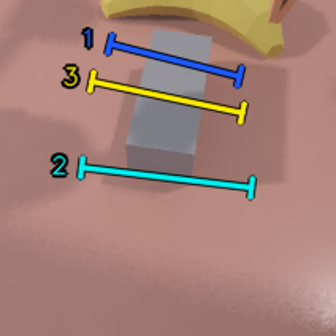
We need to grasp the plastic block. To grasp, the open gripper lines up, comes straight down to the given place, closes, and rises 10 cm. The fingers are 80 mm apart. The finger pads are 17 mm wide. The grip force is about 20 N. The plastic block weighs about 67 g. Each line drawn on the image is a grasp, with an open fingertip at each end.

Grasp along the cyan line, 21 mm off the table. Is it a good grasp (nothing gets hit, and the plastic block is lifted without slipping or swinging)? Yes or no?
No
